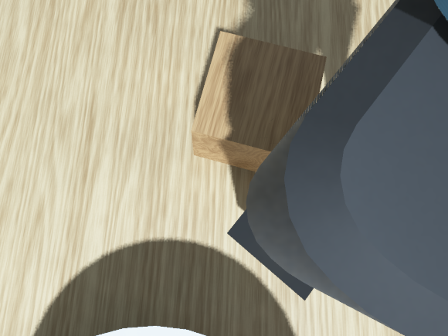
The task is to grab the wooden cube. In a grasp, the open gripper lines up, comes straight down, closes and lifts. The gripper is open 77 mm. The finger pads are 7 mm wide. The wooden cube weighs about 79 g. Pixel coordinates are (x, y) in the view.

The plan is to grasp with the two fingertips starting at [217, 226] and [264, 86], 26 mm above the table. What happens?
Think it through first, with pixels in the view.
Way in: a finger hits the wooden cube at [268, 61].
Answer: A finger hits the wooden cube on the way in.
